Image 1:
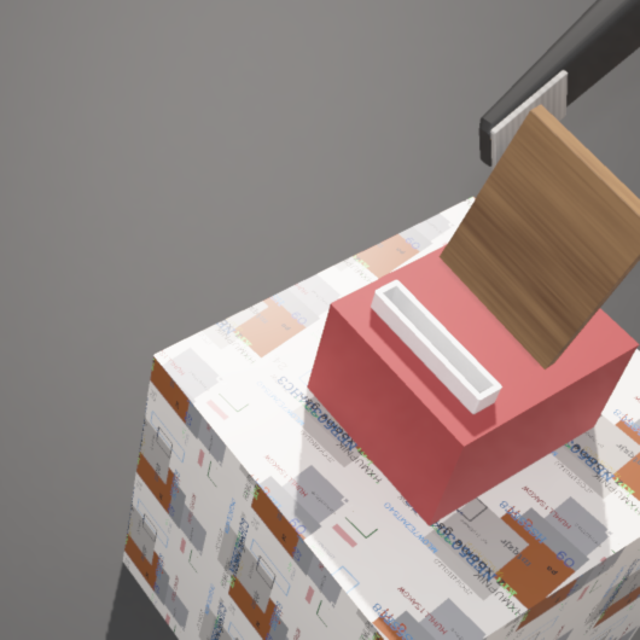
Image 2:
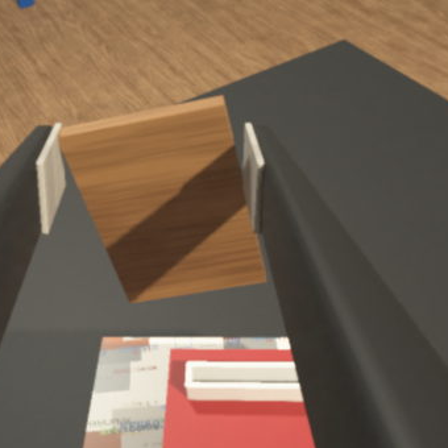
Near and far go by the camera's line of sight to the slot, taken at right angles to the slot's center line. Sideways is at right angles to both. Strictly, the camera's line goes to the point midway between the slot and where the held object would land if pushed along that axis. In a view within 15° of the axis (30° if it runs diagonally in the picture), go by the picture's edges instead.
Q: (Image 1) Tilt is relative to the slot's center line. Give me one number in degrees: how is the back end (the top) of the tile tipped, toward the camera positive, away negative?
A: +4°

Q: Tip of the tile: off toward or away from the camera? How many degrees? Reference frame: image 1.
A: Away, 4°

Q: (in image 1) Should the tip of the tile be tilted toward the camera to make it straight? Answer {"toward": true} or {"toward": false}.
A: {"toward": true}

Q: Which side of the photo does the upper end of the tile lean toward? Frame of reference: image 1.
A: The right.

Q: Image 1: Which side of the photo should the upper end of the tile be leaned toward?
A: The left.

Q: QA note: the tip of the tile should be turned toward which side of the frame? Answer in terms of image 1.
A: Right

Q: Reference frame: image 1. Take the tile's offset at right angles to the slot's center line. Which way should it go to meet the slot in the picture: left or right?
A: Left

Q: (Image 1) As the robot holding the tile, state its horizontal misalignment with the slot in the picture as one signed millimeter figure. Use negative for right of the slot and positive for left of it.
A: -11.1 mm

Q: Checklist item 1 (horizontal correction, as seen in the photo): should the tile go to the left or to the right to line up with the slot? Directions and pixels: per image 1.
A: Left

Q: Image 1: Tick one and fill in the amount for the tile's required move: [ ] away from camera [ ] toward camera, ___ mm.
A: Away from camera, 12.7 mm

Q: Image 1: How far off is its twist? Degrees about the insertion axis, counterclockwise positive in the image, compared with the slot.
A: +4

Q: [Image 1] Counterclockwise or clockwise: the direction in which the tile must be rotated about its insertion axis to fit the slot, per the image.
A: clockwise
